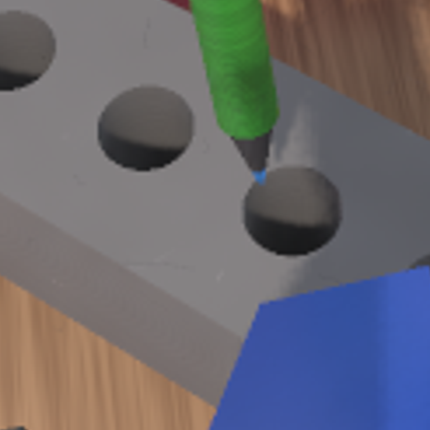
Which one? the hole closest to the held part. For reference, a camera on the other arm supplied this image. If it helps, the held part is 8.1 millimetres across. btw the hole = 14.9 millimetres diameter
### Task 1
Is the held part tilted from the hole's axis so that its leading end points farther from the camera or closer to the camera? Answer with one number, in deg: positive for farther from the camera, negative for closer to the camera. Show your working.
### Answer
Leading end at (261,182)
30 mm back along its center line: (231,29)
If it were straight, that would be at (243,64)
The difference has a component of 38.9 px farther from the camera
At about 7.16 px/mm, that's 38.9 / 7.16 = 5.4 mm
Its back end leans asin(5.4 / 30) = 10° that way, so its leading end points closer to the camera
Answer: -10

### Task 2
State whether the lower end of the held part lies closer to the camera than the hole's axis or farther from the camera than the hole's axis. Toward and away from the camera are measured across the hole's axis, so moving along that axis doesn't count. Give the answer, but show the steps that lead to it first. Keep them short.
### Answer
Leading end at (261,182), hole at (292,210)
Gap along the axis ≈ 15.9 mm
Pushed straight in, it lands at (268,231)
Its miss has a component of 18.4 px closer to the camera
Scale that way ≈ 6.16 px/mm
Offset = 18.4 / 6.16 = 3.0 mm
Answer: closer

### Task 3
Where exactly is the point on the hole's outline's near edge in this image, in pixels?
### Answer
(298,255)

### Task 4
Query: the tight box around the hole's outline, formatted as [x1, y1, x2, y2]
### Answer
[242, 165, 342, 256]

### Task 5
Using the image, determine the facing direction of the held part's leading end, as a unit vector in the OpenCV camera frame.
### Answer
[0.08, 0.60, 0.79]

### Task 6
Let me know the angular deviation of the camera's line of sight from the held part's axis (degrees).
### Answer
38

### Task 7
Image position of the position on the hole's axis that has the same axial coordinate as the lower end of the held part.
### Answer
(287,159)

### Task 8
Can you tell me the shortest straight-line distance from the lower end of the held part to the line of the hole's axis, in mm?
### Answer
4.9
